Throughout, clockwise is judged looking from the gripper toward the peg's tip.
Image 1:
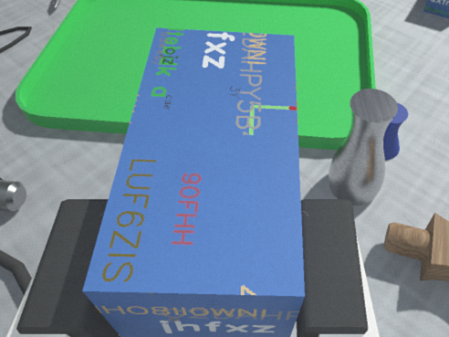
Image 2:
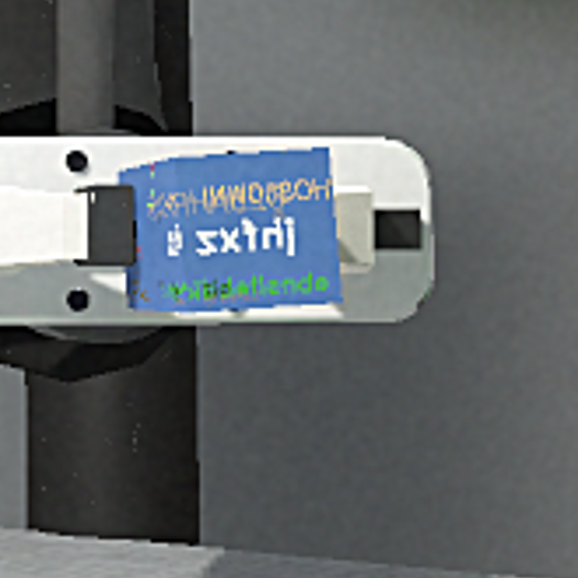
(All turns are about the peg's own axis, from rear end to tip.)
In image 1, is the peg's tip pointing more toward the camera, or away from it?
Away

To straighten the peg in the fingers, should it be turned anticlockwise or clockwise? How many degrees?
Anticlockwise, 4 degrees

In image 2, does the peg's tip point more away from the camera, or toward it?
Toward
